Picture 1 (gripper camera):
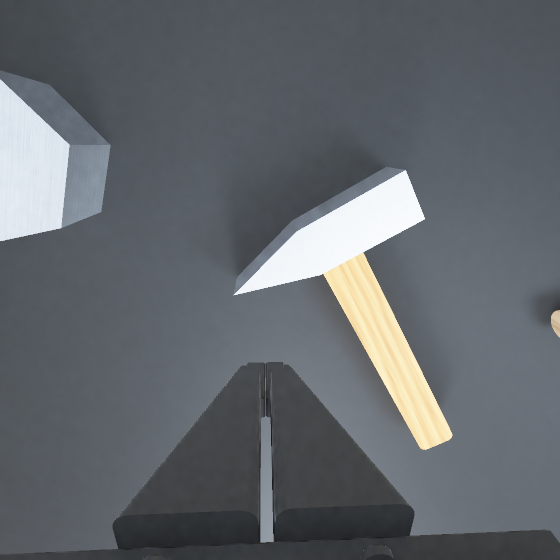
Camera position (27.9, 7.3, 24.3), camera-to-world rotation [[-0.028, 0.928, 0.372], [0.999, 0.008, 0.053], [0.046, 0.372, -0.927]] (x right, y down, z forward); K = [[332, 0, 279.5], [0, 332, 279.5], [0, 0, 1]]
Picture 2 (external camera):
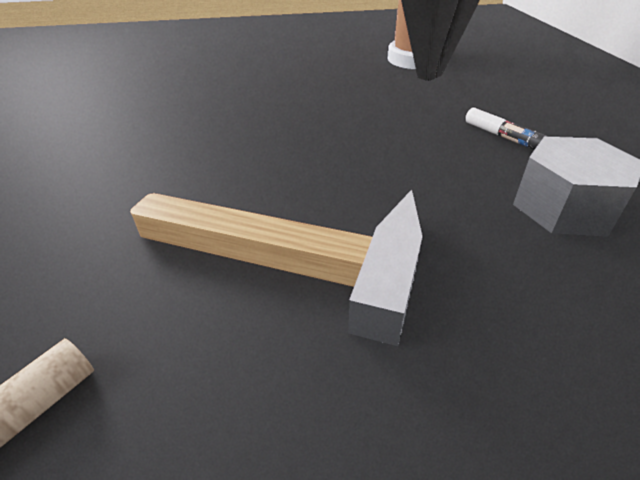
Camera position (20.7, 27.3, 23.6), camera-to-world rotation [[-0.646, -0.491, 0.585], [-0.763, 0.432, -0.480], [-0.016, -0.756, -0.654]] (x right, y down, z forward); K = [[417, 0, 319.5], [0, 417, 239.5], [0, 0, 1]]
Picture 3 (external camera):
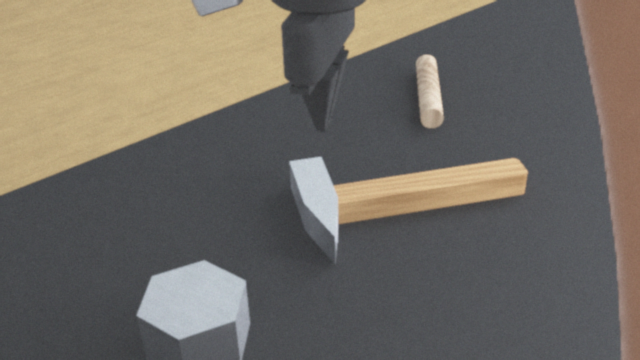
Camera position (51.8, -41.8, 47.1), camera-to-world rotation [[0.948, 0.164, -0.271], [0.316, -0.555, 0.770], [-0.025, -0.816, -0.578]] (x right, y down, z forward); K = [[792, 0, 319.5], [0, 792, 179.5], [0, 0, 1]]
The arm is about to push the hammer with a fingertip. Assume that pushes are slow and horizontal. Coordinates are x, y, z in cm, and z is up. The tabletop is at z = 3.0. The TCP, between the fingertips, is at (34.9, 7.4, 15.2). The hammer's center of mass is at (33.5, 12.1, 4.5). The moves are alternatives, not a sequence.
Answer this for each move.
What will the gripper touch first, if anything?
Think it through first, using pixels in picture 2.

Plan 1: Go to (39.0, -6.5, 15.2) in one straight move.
Path of the gripper's tip: (430, 76) to (501, 19)
Height above the table: 12.2 cm to 12.2 cm
Nothing is in the way.
Answer: Nothing

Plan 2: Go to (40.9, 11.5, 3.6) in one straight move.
Path of the gripper's tip: (430, 76) to (311, 218)
Height above the table: 12.2 cm to 0.6 cm
Nothing is in the way.
Answer: Nothing

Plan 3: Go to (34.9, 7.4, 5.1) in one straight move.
Path of the gripper's tip: (430, 76) to (408, 218)
Height above the table: 12.2 cm to 2.1 cm
After 9.2 cm, a finger hits the hammer at (414, 205).
Answer: The hammer

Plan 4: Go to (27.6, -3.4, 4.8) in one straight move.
Path of the gripper's tip: (430, 76) to (579, 207)
Height above the table: 12.2 cm to 1.8 cm
After 12.9 cm, a finger hits the hexagonal steel block at (563, 177).
Answer: The hexagonal steel block
